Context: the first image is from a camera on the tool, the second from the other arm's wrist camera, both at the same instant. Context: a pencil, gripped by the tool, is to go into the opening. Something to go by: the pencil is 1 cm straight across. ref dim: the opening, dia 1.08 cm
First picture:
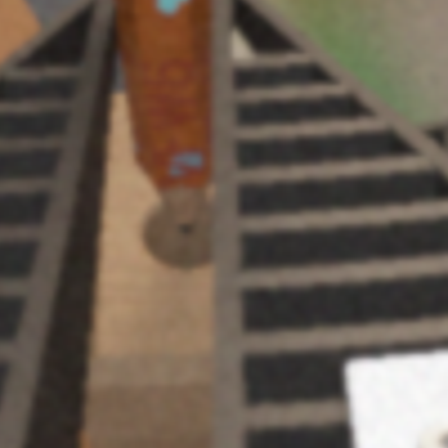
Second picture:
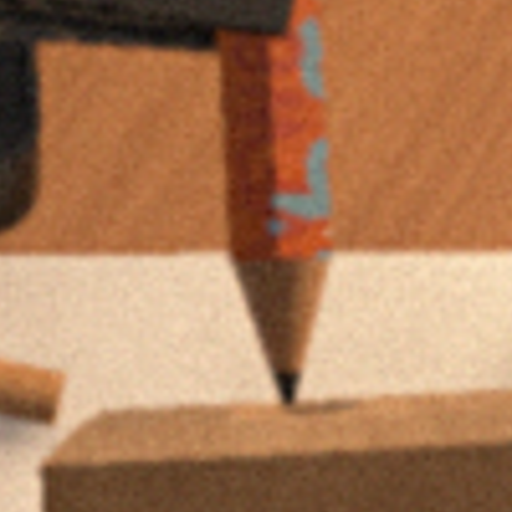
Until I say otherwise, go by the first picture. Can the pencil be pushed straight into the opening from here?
Yes. It's lined up and straight, so push it straight in.
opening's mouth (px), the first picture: (188,230)
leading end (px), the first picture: (187,231)
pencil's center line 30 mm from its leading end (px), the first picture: (168,42)
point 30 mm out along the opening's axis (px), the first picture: (168,41)
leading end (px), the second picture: (288,406)
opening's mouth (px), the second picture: (292,408)
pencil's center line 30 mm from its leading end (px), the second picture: (270,55)
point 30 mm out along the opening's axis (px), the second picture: (273,57)
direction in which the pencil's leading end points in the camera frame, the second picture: [0.05, 1.00, 0.03]
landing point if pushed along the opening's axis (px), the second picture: (288,408)
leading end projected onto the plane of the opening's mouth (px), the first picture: (187,232)
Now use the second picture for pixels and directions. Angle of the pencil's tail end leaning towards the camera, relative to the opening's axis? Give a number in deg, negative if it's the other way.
0
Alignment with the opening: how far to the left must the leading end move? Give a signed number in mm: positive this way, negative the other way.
-0.3
